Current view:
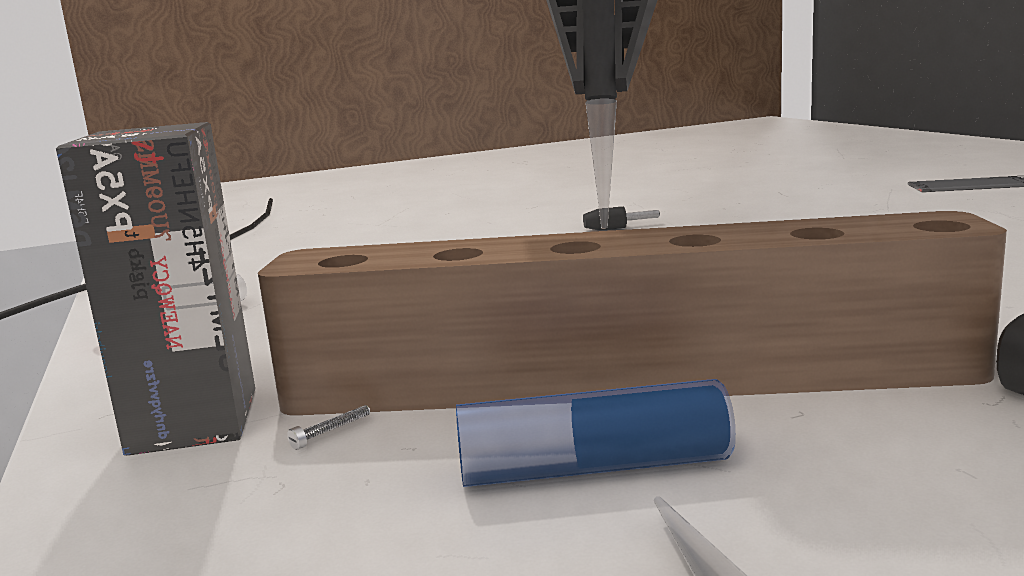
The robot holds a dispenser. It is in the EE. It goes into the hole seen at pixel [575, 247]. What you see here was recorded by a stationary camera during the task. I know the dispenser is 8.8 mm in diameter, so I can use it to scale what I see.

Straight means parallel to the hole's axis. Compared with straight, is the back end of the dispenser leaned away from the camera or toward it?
Away from the camera

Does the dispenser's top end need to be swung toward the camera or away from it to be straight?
The top end needs to be swung toward the camera.

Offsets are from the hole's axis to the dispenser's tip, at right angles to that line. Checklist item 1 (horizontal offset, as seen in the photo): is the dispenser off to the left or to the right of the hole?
Right

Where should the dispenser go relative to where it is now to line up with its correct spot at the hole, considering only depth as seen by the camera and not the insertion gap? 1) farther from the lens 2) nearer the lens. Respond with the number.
2

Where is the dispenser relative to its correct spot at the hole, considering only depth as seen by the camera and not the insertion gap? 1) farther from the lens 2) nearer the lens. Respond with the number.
1
